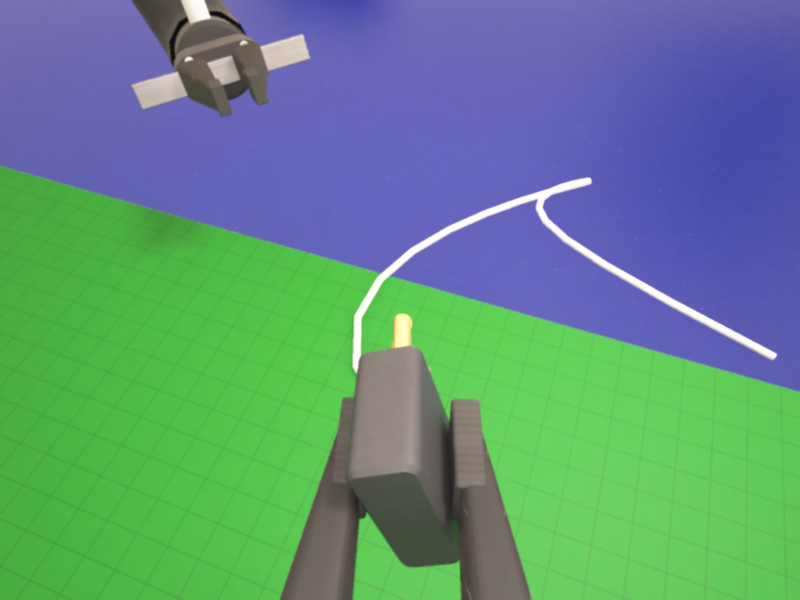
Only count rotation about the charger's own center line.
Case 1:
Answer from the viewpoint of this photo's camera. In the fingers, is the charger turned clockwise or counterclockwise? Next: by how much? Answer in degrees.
counterclockwise, 15.9°

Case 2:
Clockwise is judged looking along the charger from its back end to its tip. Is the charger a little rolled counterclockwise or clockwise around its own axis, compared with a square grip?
counterclockwise

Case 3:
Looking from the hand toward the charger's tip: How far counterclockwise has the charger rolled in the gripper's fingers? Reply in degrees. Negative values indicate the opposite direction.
15.9
